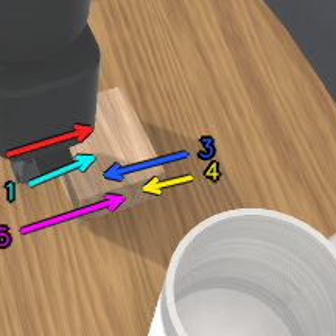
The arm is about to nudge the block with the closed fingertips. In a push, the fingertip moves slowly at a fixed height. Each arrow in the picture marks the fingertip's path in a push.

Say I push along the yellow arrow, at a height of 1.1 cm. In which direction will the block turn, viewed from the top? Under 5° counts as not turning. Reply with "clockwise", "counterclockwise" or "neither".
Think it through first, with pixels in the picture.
The push goes from (190, 177) to (145, 188).
In the picture, it goes mostly left.
The center of mass is at (100, 153).
The push's line passes below the center of mass.
Pushing left, below the center of mass, turns it clockwise.
Answer: clockwise
